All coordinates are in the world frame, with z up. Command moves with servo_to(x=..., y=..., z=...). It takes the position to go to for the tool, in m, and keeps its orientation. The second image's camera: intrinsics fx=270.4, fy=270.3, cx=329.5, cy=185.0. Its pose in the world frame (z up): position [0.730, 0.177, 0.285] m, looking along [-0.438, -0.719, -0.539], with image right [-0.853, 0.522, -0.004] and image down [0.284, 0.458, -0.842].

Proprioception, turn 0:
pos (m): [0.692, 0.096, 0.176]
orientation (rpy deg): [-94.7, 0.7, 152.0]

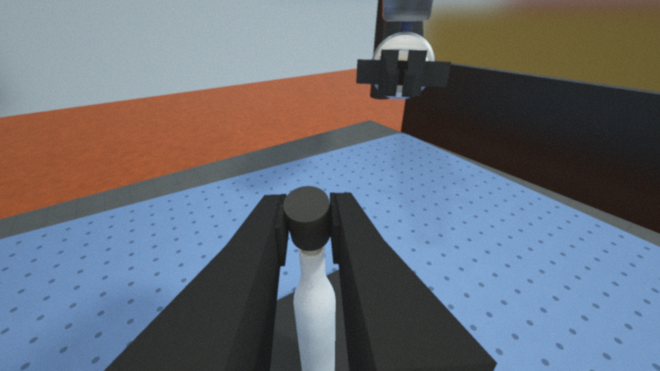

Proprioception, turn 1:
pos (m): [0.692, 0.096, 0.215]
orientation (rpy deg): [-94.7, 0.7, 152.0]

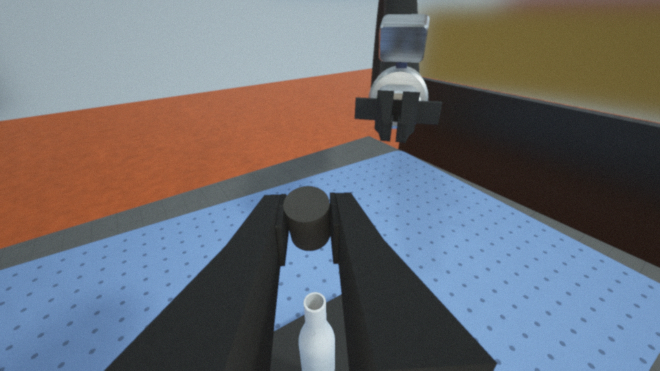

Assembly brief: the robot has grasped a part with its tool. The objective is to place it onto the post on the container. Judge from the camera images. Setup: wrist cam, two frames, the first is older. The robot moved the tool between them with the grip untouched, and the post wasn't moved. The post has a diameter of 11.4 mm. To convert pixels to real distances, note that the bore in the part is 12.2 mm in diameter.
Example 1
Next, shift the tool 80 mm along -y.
servo_to(x=0.692, y=0.016, z=0.215)
